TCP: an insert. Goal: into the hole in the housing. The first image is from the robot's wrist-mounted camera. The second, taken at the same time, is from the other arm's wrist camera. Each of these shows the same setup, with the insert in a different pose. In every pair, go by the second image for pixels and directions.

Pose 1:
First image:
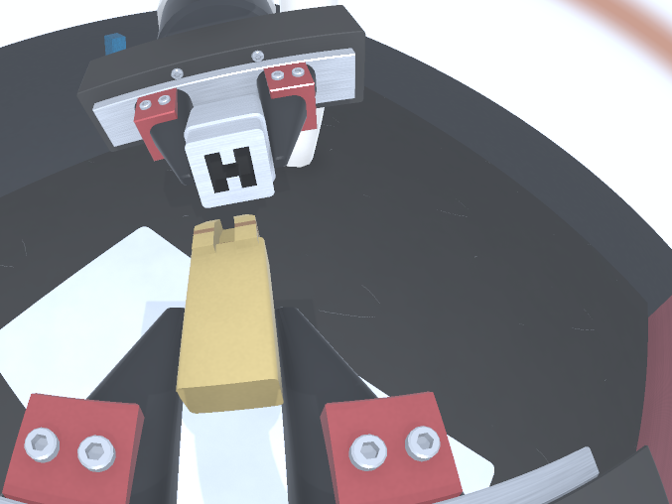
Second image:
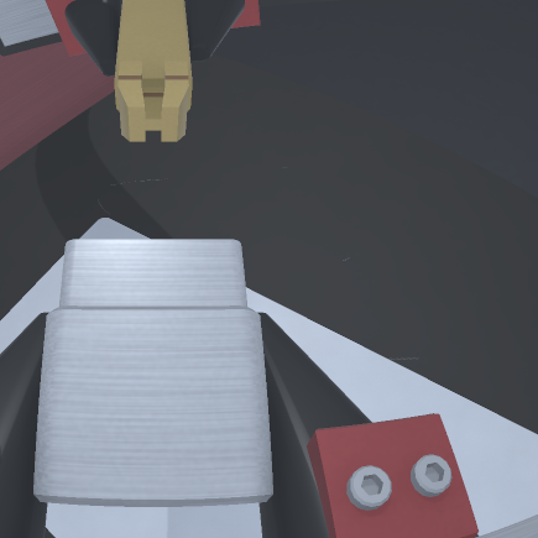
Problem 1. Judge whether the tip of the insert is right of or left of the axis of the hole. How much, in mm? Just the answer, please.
0.0 mm

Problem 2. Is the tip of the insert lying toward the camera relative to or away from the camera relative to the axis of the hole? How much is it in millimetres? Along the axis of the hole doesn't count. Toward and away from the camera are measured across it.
Toward, 0.2 mm

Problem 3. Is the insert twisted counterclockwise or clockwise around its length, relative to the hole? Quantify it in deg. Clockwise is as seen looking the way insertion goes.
0°

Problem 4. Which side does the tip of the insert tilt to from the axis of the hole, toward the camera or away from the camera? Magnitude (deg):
0°
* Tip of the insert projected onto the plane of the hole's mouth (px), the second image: [153, 279]
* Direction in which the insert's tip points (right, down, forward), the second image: [0.00, 0.85, -0.52]

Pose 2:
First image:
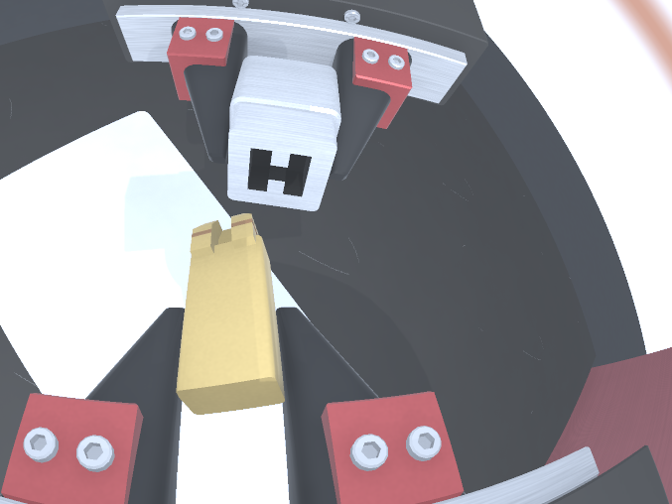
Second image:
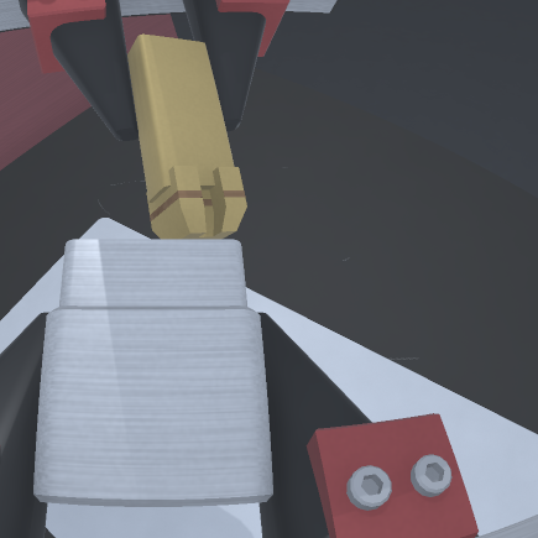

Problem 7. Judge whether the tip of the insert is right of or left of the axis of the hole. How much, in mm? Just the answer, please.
Right, 8.8 mm

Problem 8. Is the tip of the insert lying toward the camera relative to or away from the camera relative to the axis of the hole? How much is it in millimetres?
Away, 10.3 mm

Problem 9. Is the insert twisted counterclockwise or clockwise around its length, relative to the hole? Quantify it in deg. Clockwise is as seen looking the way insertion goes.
Counterclockwise, 20°

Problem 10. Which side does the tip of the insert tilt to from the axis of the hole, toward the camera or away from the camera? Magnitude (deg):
Away, 19°
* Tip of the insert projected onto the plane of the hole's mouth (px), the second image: [205, 303]
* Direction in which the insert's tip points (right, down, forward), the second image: [0.15, 0.96, -0.23]

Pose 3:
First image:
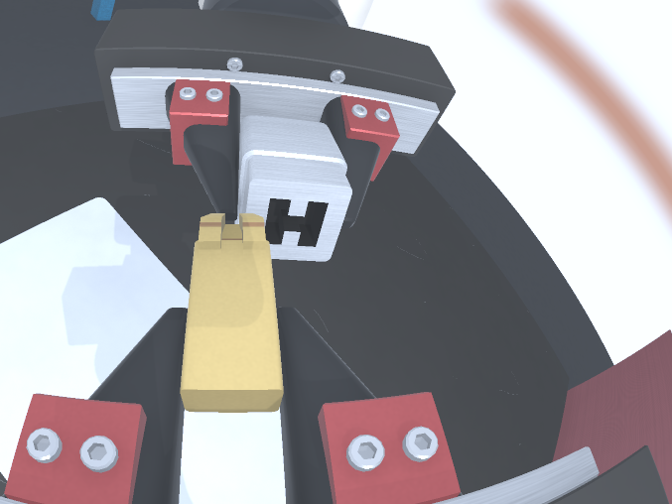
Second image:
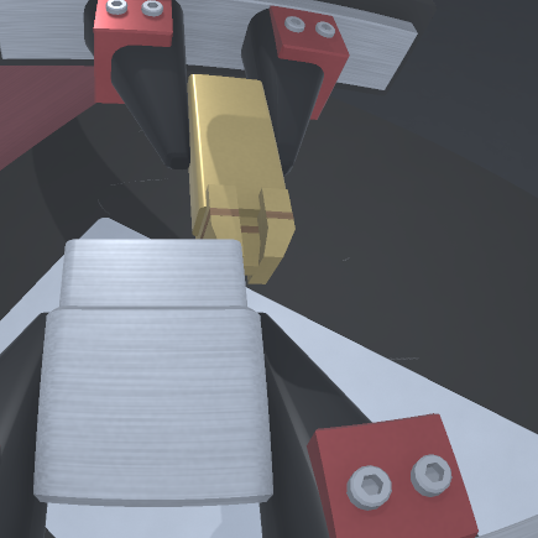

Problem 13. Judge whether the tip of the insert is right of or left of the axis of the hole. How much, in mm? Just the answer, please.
Right, 15.4 mm

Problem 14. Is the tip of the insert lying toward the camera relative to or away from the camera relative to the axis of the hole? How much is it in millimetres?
Away, 3.0 mm

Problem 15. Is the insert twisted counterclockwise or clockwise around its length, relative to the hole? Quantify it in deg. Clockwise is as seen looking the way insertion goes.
Counterclockwise, 5°

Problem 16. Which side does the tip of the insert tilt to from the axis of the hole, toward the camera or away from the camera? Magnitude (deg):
0°
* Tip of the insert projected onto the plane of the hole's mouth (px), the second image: [247, 282]
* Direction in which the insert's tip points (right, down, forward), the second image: [0.00, 0.85, -0.52]

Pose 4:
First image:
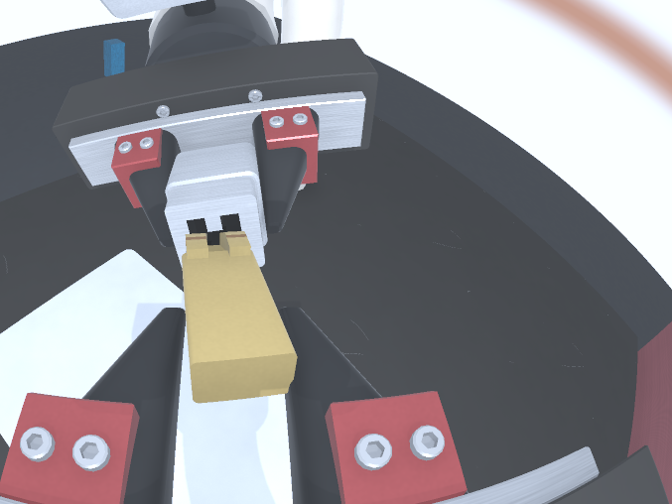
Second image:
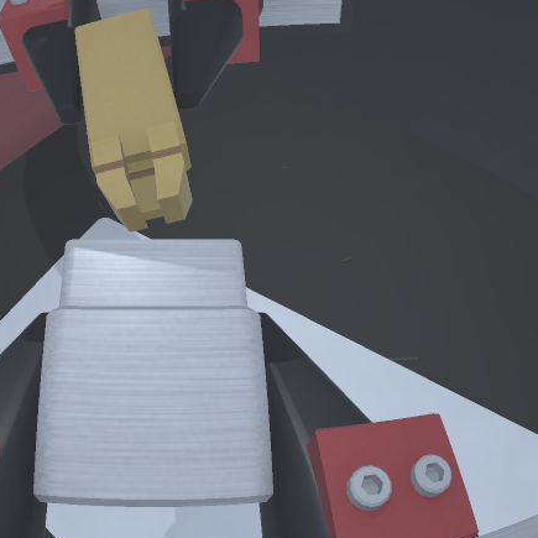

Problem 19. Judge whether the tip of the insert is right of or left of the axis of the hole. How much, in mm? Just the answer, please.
Left, 0.1 mm

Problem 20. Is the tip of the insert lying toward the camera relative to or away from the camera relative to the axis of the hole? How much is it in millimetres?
Toward, 3.5 mm

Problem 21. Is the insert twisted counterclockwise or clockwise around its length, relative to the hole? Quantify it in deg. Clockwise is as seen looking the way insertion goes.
Clockwise, 11°

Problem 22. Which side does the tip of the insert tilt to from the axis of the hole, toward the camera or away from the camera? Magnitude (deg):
Away, 9°
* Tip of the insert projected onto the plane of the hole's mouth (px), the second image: [152, 269]
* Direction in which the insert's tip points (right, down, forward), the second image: [0.18, 0.91, -0.37]
